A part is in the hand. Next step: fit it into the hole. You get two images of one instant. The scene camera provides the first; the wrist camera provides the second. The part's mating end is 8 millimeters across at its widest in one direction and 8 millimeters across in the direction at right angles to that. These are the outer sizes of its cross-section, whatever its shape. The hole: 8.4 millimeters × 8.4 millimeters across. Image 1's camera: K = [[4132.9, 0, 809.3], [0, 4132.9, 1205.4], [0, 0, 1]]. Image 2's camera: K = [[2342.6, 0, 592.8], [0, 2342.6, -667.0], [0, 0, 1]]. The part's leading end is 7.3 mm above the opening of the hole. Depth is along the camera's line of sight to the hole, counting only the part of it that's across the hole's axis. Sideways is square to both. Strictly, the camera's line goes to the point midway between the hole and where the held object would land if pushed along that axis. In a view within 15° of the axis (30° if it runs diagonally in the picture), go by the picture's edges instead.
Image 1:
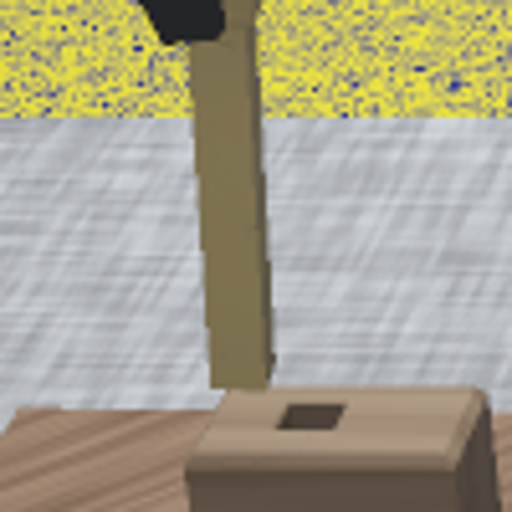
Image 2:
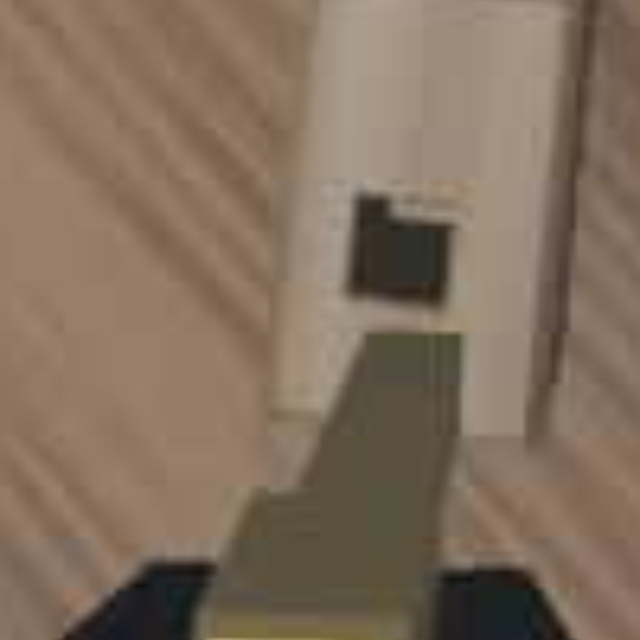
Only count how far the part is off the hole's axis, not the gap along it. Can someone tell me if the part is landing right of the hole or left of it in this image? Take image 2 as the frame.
It's landing right of it.

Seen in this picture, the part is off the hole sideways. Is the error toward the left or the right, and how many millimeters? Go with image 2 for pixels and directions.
Toward the right, 5 mm

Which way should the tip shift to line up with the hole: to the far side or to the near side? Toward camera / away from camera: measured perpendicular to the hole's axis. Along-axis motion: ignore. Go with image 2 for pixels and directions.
near side

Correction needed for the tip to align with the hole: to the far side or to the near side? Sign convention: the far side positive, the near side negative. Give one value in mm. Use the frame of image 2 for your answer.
-7

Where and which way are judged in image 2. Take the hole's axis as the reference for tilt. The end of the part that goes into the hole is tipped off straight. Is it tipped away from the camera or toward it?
away

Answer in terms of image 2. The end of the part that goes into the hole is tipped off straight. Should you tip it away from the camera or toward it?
toward
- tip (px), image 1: (243, 376)
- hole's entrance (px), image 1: (310, 415)
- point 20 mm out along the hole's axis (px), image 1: (292, 283)
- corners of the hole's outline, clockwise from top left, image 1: (289, 402), (346, 402), (332, 428), (275, 428)
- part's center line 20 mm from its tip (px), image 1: (235, 246)
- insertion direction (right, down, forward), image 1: [0.06, 0.80, 0.59]
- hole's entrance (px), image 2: (400, 251)
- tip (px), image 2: (412, 383)
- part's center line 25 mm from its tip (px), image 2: (387, 463)
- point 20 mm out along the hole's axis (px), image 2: (365, 321)
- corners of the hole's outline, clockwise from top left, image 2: (358, 195), (454, 207), (443, 308), (347, 296)
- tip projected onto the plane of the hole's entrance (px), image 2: (424, 355)
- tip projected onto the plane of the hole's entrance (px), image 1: (250, 423)
